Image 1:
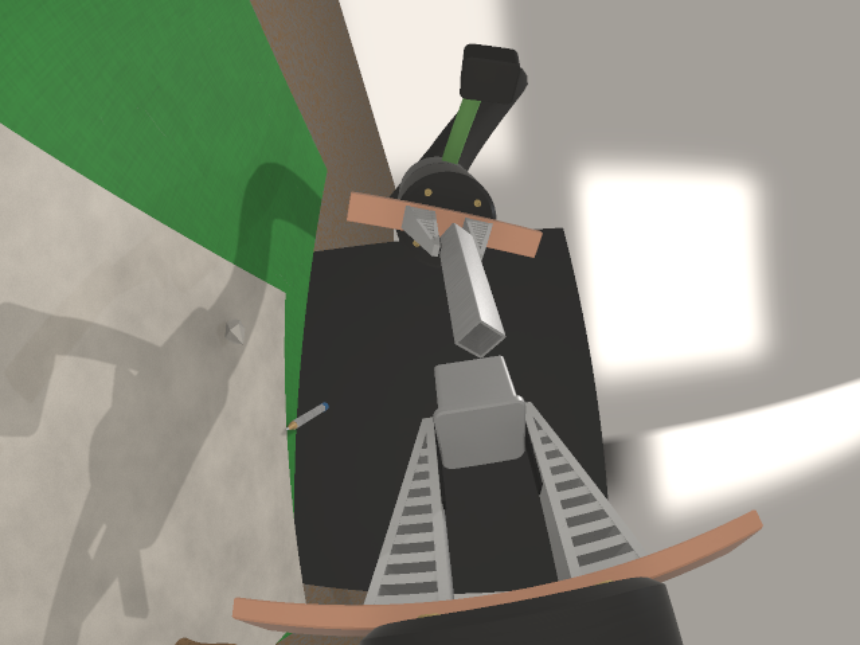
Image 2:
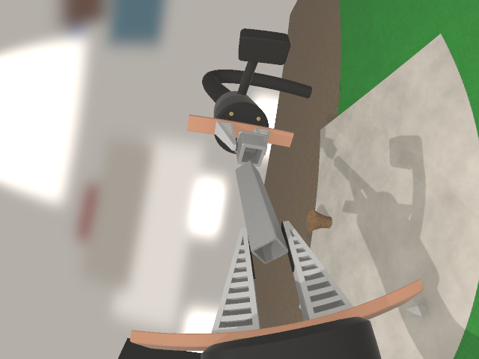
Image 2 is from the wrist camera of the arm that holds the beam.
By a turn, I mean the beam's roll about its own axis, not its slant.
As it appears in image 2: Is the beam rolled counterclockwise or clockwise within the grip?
counterclockwise
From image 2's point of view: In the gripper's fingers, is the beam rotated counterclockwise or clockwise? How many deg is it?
26° counterclockwise
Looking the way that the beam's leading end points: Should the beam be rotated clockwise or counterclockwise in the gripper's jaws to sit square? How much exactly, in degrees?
26° clockwise
